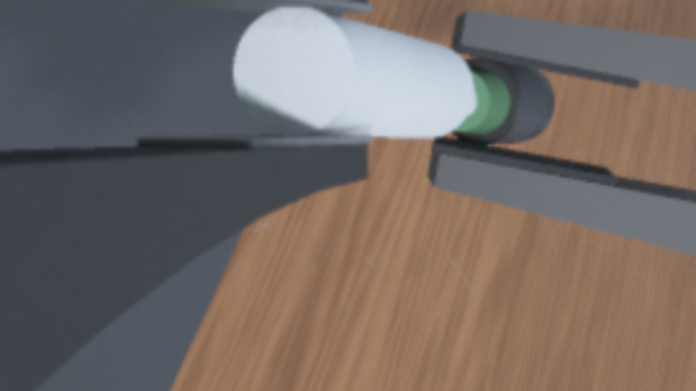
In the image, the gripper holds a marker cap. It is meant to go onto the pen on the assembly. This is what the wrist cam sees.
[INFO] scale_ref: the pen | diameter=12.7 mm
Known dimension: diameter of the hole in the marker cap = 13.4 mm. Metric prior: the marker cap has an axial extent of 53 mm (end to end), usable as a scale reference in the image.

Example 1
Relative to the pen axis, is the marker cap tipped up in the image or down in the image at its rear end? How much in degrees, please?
up, 2 degrees
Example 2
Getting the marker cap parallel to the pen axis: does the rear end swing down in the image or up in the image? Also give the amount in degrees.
down, 2 degrees
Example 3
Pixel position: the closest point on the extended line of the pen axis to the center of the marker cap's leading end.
(431, 99)
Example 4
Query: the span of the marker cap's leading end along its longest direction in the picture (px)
94 px
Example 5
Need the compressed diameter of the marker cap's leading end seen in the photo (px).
88 px
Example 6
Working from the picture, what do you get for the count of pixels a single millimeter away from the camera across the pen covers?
5.2
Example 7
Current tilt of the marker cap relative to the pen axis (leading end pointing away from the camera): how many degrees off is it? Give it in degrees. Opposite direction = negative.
3
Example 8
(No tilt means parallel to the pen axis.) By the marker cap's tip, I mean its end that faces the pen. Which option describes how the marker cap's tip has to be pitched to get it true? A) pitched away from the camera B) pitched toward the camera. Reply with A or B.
B
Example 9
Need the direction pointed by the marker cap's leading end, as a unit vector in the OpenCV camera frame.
[0.21, -0.02, 0.98]
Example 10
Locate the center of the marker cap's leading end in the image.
(429, 90)
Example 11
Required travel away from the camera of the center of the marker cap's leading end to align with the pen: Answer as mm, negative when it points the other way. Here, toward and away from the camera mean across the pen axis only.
-1
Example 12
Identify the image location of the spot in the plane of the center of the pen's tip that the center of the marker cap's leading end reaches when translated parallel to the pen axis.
(445, 91)
